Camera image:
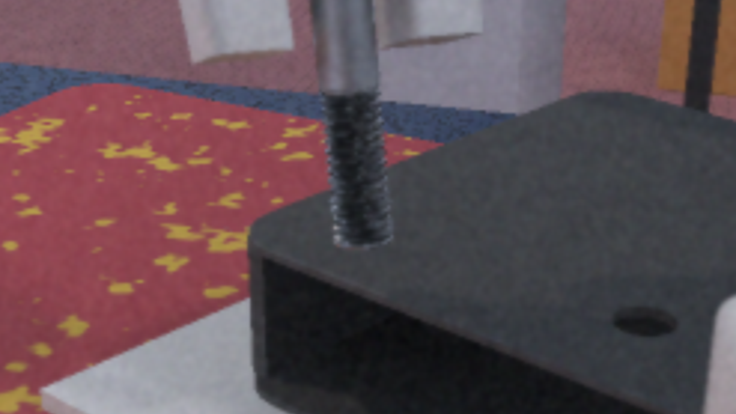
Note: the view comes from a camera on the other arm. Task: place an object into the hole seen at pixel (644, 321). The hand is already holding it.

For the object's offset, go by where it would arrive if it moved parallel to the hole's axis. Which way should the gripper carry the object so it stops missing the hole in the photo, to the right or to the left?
It should carry it to the right.
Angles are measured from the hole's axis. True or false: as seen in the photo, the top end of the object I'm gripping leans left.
True
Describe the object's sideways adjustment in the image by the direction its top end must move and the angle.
Right, 6°
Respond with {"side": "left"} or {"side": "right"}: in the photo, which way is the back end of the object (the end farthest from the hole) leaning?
{"side": "left"}
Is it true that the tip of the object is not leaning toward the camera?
No
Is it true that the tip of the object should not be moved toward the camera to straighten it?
Yes
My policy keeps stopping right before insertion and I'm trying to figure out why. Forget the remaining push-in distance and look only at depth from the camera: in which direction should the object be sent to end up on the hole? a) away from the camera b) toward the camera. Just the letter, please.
b
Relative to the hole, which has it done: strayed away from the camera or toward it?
away
